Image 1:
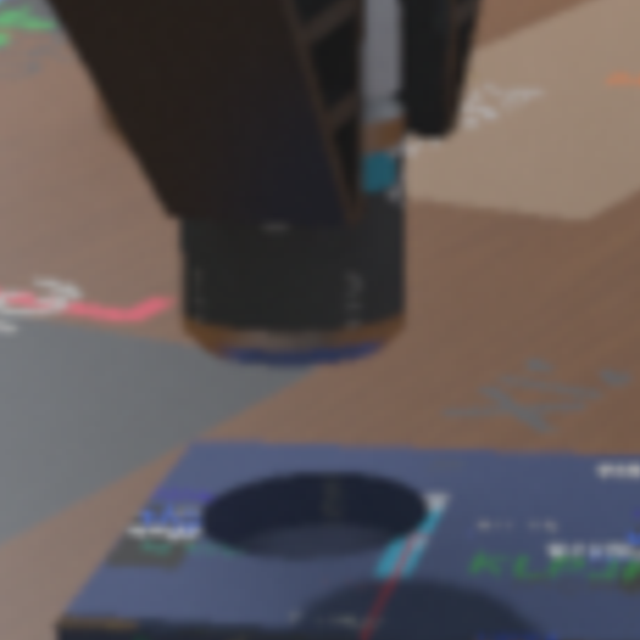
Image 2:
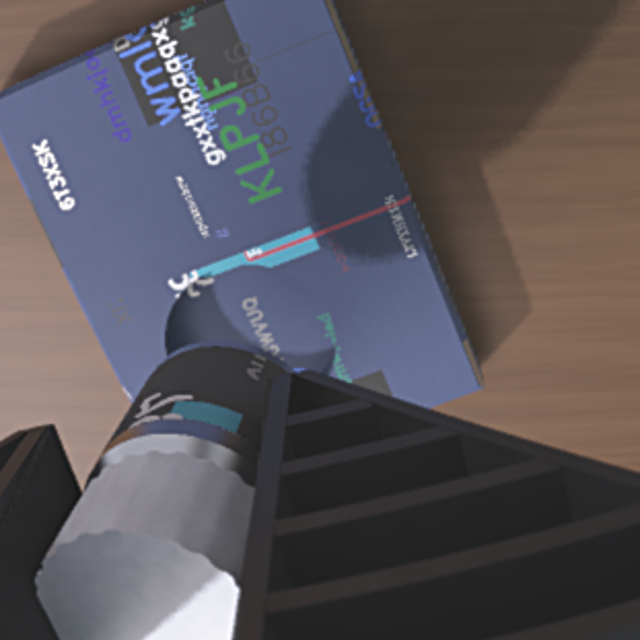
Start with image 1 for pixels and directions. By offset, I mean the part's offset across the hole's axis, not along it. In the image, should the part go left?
No

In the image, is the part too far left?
Yes

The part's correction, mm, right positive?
1.0 mm

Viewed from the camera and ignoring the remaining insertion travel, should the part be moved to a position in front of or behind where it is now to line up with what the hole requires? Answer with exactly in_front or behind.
in_front

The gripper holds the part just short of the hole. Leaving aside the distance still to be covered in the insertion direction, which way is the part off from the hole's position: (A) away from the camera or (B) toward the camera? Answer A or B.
A

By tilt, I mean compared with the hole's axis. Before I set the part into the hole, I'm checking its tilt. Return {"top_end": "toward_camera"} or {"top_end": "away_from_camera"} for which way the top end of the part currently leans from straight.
{"top_end": "away_from_camera"}

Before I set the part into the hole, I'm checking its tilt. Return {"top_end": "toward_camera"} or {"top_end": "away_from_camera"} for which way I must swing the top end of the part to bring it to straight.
{"top_end": "toward_camera"}

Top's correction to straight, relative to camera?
6° toward the camera.
